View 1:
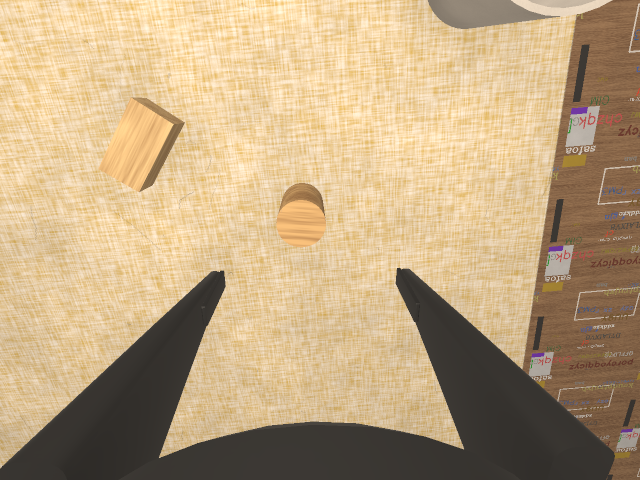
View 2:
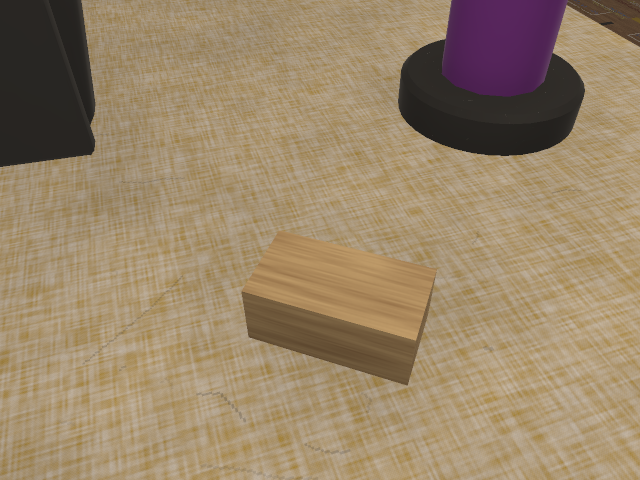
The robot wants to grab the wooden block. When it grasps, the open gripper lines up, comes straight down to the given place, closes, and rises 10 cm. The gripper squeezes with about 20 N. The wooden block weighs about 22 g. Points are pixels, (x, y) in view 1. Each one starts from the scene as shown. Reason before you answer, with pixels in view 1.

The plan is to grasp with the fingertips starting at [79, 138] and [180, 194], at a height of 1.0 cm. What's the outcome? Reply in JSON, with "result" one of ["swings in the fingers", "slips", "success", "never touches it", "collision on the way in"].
Way in: clear.
The fingers overlap it by 1.3 cm from their tips.
Width at the pads: 2.9 cm
Once gripped, the pads press on it head-on.
Weight: about 22 g
Center of mass: [142, 145], 1.9 cm horizontally from the middle of where it's gripped
The pads can hold that.
Answer: {"result": "success"}

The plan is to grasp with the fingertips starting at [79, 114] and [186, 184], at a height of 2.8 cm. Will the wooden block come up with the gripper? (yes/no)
Way in: clear.
Between the pads: nothing. They close 0.5 cm short of it.
Answer: no
